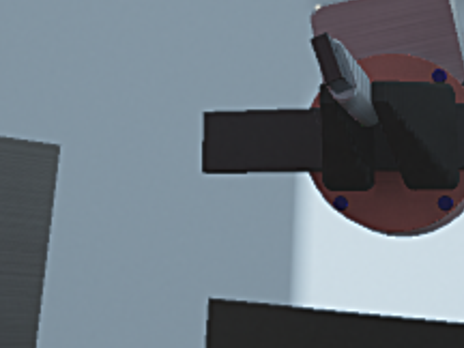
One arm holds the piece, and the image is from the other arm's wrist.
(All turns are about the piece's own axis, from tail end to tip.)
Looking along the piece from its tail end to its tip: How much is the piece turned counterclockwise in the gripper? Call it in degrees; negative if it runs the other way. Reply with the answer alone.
-19
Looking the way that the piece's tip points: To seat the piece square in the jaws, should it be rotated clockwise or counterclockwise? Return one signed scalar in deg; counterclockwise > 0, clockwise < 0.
19
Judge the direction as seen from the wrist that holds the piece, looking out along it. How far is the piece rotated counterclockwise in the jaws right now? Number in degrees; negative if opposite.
-19
